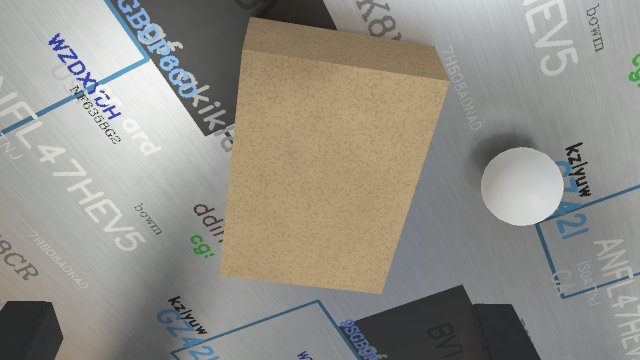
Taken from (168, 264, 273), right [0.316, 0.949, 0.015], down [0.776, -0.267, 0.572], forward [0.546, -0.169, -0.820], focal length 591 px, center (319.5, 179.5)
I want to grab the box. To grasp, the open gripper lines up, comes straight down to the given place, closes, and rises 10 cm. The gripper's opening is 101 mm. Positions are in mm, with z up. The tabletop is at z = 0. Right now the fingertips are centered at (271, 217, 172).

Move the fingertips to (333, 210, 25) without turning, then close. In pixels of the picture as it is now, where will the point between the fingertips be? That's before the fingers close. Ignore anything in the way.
(315, 181)

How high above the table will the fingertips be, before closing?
25 mm

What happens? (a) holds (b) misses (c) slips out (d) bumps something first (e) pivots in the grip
a

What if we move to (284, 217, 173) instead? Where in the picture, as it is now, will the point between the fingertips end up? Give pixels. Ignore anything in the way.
(285, 356)

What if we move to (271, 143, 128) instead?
(63, 270)

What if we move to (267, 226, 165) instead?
(292, 281)
